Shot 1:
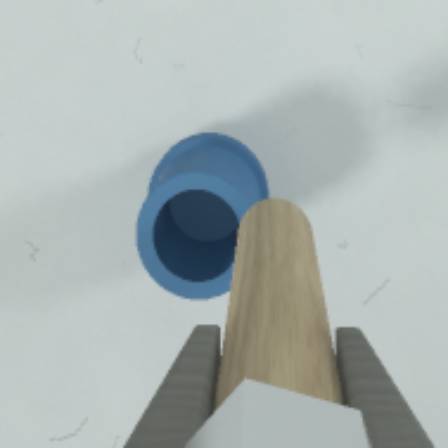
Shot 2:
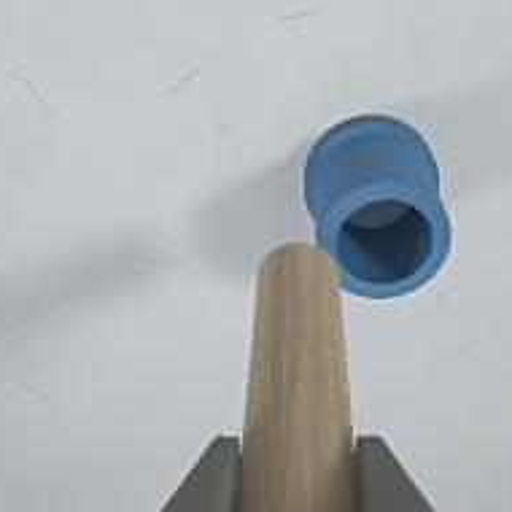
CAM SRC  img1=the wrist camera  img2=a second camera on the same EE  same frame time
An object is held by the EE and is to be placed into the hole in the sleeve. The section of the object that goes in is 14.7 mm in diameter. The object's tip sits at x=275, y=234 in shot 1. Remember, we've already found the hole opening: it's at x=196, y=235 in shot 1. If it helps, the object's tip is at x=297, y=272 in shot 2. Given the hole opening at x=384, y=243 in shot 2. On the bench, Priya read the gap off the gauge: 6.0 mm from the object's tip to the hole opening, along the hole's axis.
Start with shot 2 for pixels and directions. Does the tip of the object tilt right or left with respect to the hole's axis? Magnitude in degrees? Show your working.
Tip at x=297, y=272
50 mm back along its center line: x=297, y=468
If it were straight, that would be at x=297, y=468
The difference has a component of 0.0 px right
At about 7.86 px/mm, that's 0.0 / 7.86 = 0.0 mm
Its rear end leans asin(0.0 / 50) = 0° that way
Final answer: 0°
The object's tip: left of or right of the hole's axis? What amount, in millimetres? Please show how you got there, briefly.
Tip at x=297, y=272, hole at x=384, y=243
Gap along the axis ≈ 6.0 mm
Pushed straight in, it lands at x=297, y=256
Its miss has a component of 87.9 px left
Scale that way ≈ 5.29 px/mm
Offset = 87.9 / 5.29 = 16.6 mm
Final answer: Left, 16.6 mm
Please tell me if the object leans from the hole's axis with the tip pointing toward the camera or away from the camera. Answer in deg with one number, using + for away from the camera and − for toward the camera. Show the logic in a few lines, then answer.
If it were straight, the object would be seen about 31° from end-on
It's seen about 31° from end-on
Its rear end leans 31 - 31 = 0°
Final answer: 0
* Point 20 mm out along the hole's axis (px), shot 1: x=184, y=273
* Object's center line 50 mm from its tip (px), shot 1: x=278, y=369
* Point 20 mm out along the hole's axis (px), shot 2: x=397, y=301
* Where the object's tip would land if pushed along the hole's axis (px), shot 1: x=275, y=224
